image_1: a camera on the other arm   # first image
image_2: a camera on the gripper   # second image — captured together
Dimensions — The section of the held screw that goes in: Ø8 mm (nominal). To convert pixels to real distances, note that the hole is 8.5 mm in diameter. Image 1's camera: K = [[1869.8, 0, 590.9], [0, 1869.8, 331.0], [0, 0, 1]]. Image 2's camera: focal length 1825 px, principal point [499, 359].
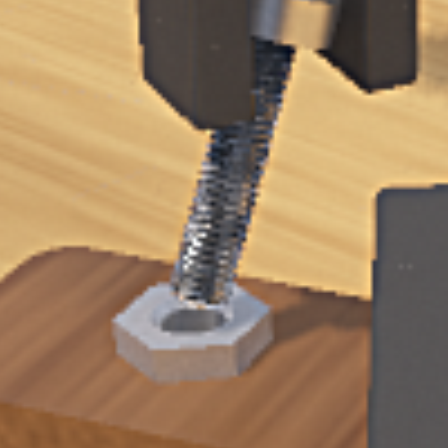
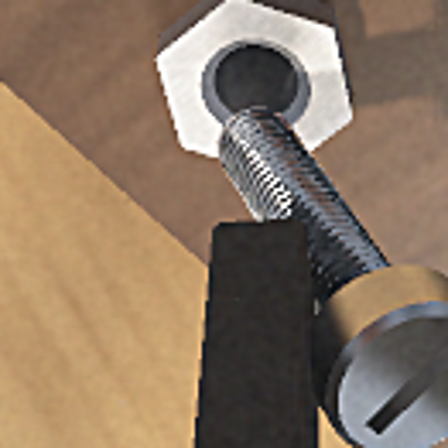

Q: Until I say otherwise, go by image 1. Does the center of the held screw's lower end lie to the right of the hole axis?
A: Yes

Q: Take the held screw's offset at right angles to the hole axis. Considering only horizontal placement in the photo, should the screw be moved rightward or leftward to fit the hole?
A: It should be moved leftward.

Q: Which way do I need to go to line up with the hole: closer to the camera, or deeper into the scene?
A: Deeper into the scene.

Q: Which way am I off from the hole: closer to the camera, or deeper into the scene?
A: Closer to the camera.

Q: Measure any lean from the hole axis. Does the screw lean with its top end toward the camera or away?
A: away

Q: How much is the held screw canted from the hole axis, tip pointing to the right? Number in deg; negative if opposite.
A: -19

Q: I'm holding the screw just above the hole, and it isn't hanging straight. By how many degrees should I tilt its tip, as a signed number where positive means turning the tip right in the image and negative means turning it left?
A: 19°

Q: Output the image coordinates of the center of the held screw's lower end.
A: [198, 296]

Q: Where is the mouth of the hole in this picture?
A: [192, 314]

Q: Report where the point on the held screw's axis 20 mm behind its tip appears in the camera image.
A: [237, 153]

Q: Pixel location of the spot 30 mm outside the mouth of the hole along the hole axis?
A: [171, 103]

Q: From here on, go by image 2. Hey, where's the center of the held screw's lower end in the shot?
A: [254, 141]

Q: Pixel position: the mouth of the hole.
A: [255, 88]

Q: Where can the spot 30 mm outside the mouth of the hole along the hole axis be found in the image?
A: [241, 253]

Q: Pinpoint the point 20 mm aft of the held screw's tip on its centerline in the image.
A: [321, 243]

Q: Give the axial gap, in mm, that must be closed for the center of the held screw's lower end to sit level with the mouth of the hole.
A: 4.3 mm

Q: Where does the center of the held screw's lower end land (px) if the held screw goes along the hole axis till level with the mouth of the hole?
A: [255, 120]

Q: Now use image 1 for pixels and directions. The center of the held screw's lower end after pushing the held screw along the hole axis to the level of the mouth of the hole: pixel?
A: [201, 325]

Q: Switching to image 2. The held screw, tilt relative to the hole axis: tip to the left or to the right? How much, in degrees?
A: Left, 20°

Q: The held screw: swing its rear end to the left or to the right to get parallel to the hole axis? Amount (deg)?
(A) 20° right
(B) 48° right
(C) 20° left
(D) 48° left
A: C

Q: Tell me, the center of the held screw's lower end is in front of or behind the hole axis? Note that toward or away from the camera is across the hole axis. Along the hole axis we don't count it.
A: Behind
